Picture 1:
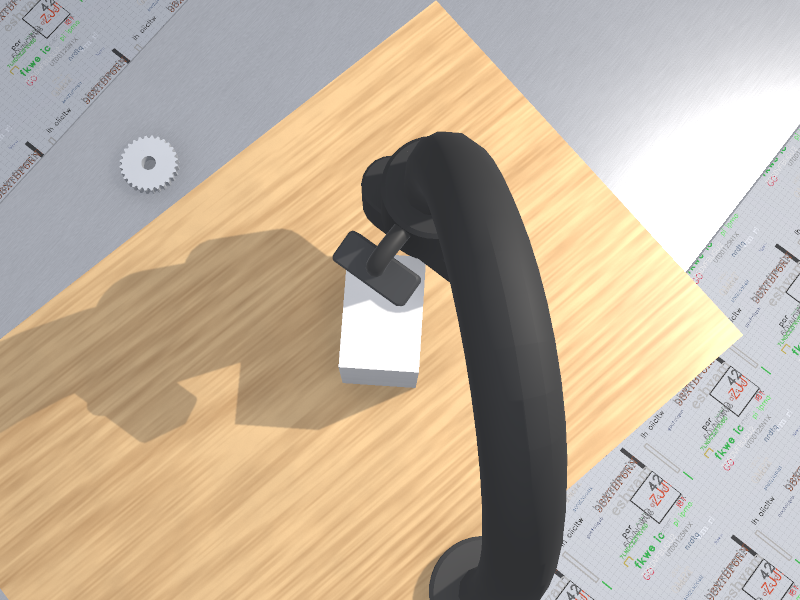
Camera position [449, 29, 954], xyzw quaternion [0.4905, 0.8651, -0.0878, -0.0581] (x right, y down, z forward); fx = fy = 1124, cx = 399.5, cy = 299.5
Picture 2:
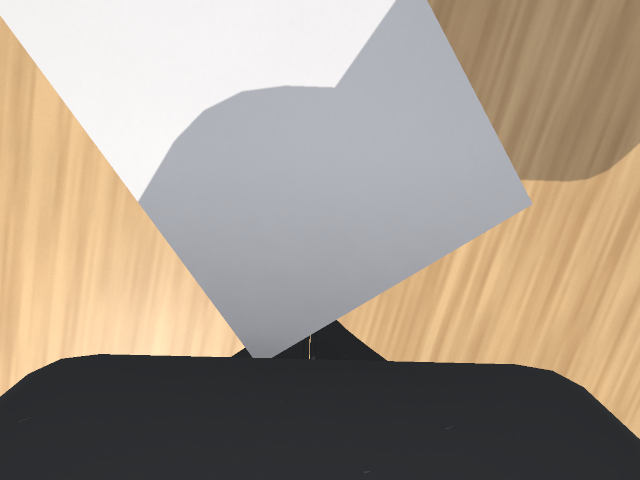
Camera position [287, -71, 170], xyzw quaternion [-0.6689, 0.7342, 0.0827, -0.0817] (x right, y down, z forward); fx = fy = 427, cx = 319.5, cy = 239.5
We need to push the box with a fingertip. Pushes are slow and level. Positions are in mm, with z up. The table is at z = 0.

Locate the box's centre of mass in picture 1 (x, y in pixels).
[382, 322]
